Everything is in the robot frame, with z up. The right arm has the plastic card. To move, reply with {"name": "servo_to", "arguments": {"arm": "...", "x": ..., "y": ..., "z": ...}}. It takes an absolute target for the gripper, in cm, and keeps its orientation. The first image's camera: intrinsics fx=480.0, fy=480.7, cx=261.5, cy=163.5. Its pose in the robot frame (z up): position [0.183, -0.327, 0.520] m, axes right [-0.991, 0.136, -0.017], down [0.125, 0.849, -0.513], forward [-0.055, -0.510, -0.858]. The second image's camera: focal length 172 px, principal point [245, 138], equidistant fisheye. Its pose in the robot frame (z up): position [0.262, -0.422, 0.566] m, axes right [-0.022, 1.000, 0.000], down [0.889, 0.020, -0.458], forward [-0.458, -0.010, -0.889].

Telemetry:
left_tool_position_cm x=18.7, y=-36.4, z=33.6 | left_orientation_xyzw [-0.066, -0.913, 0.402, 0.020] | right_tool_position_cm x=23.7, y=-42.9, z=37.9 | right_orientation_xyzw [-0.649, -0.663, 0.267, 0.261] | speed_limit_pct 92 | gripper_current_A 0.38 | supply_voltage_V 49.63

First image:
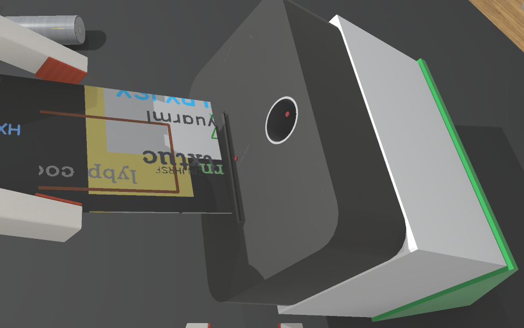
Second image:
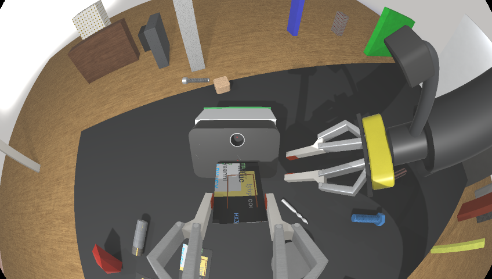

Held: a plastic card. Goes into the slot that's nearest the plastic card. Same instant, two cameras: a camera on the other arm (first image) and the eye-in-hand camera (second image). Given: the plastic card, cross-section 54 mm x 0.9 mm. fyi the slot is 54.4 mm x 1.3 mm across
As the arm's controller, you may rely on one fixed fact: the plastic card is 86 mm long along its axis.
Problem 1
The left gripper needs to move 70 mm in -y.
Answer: {"name": "servo_to", "arguments": {"arm": "left", "x": 18.7, "y": -43.4, "z": 33.6}}
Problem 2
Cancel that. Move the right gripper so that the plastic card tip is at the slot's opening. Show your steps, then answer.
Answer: Now at x=23.7, y=-42.9, z=37.9
Move by x=-0.4, y=0.0, z=-0.8
x: 23.7 - 0.4 = 23.3
y: -42.9 + 0.0 = -42.9
z: 37.9 - 0.8 = 37.1
Answer: {"name": "servo_to", "arguments": {"arm": "right", "x": 23.3, "y": -42.9, "z": 37.1}}
